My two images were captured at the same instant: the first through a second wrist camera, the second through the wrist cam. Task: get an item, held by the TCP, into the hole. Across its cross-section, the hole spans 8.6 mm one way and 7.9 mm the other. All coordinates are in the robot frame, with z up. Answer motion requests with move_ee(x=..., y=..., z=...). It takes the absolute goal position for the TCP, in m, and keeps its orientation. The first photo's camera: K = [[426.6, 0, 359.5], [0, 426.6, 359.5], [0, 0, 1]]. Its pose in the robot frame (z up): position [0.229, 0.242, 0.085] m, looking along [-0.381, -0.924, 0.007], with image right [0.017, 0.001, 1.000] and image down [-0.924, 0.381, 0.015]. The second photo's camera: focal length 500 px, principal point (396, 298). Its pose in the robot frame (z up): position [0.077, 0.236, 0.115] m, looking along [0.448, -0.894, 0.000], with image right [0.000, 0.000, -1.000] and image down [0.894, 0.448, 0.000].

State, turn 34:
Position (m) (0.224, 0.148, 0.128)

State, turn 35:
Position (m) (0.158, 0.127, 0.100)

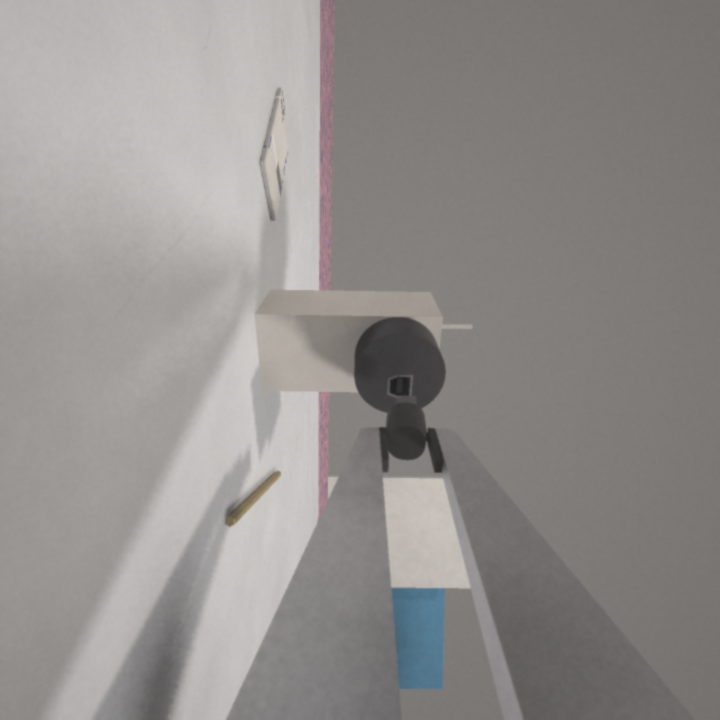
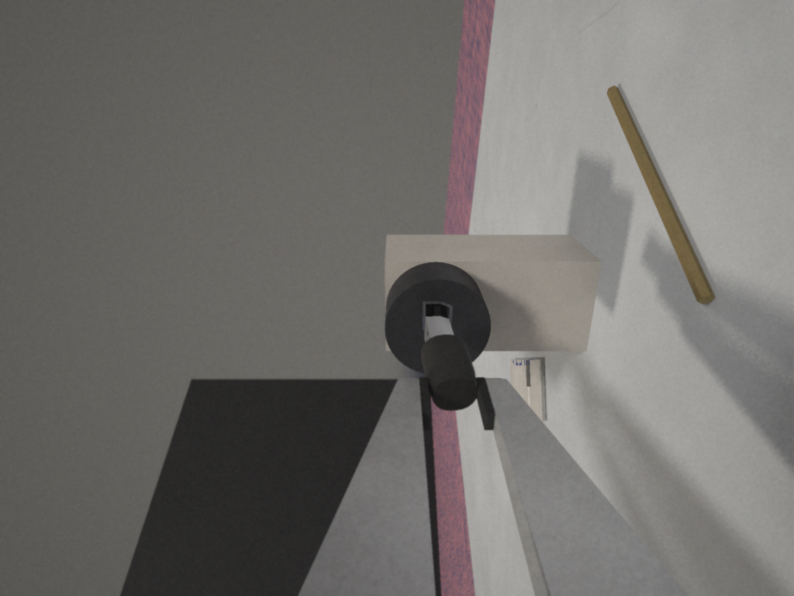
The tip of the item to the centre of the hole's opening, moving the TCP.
move_ee(x=0.160, y=0.116, z=0.099)

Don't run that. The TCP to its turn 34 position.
move_ee(x=0.224, y=0.148, z=0.128)
